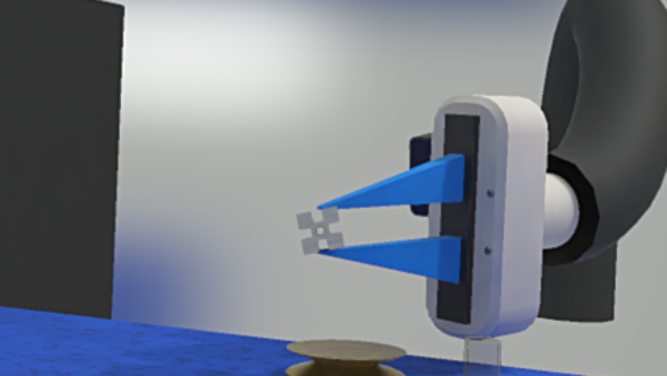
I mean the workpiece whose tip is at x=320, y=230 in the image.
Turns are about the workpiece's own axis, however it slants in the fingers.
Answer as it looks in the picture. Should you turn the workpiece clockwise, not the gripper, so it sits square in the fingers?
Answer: yes
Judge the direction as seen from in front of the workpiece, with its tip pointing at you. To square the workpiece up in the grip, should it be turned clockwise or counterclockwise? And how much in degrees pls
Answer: clockwise, 13.7°
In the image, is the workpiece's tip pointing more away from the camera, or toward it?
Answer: toward
